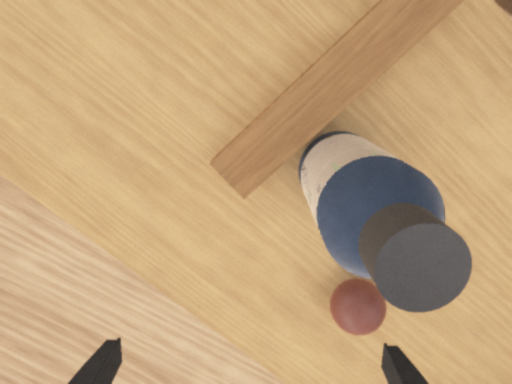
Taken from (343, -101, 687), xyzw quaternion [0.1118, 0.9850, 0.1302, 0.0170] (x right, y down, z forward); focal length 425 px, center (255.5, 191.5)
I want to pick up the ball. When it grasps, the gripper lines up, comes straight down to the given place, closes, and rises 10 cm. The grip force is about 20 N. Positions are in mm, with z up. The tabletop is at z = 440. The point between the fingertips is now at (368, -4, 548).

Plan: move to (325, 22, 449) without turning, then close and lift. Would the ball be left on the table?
Yes.

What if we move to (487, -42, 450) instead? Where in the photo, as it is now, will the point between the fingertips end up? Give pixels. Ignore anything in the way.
(44, 234)

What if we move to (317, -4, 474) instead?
(346, 247)

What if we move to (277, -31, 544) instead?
(480, 230)

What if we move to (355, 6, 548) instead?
(289, 367)
